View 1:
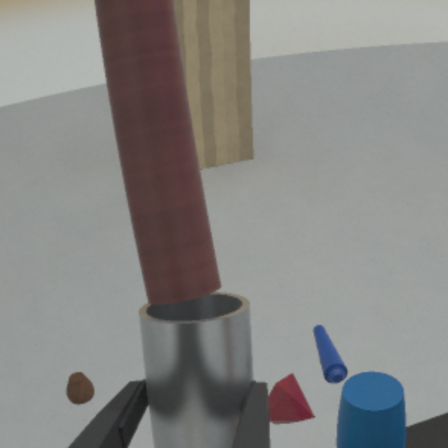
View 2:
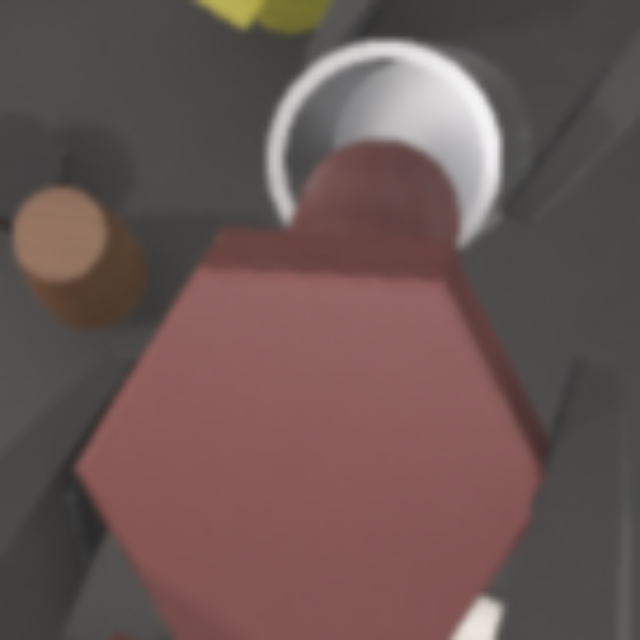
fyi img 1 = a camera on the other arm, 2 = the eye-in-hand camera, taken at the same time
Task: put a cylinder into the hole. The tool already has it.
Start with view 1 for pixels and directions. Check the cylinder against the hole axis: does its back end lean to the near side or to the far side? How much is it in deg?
5° to the far side

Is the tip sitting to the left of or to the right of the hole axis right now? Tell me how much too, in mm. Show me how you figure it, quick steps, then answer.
Tip at (184, 294), hole at (194, 306)
Gap along the axis ≈ 1.6 mm
Pushed straight in, it lands at (185, 300)
Its miss has a component of 8.6 px left
Scale that way ≈ 4.23 px/mm
Offset = 8.6 / 4.23 = 2.0 mm
Answer: 2.0 mm left

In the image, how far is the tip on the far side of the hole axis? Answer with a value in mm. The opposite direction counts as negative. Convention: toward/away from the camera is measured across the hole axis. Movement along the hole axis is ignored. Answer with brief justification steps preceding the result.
Tip at (184, 294), hole at (194, 306)
Gap along the axis ≈ 1.6 mm
Pushed straight in, it lands at (185, 300)
Its miss has a component of 6.9 px to the far side
Scale that way ≈ 1.13 px/mm
Offset = 6.9 / 1.13 = 6.1 mm
Answer: 6.1

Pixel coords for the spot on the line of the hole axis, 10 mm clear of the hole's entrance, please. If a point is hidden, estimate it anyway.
(191, 264)

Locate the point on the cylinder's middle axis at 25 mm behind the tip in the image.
(164, 191)

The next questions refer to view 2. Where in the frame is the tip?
(379, 218)

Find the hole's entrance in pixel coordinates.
(383, 159)

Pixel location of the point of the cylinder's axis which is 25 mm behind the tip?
(366, 266)

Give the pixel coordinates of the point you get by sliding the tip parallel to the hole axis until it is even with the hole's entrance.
(381, 217)

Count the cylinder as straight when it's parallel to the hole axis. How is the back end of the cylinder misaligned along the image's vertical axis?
Tilted down

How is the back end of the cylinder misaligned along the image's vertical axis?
Tilted down

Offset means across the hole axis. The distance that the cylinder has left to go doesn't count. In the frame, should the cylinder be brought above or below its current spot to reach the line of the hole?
Above
